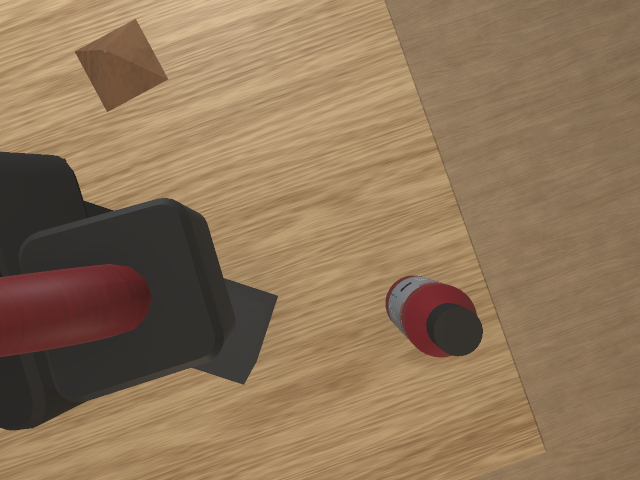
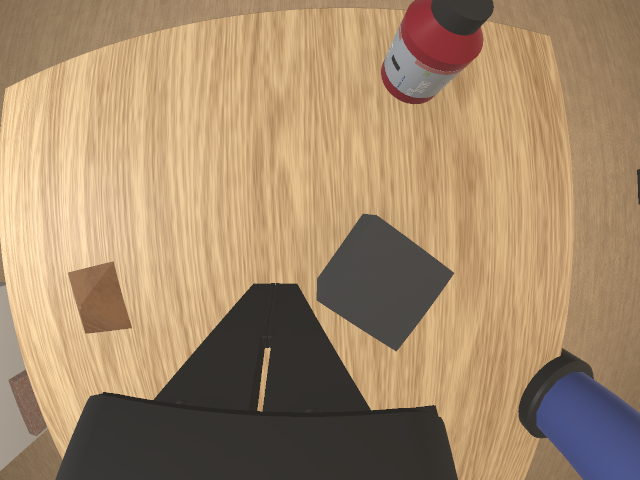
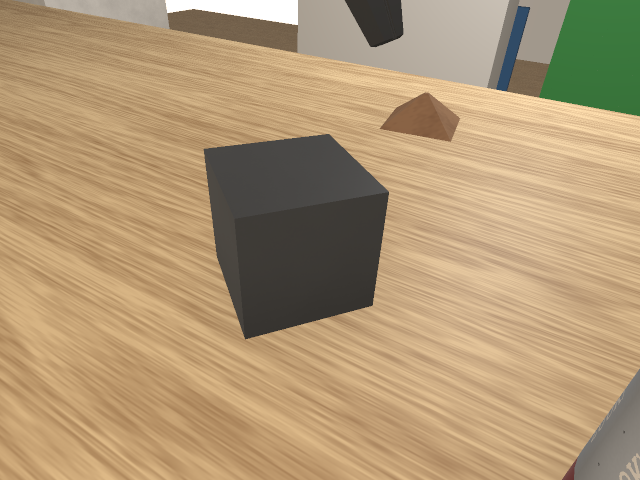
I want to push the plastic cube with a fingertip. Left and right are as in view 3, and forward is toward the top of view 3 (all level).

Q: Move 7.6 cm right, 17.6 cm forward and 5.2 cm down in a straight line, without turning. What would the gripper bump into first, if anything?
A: Nothing
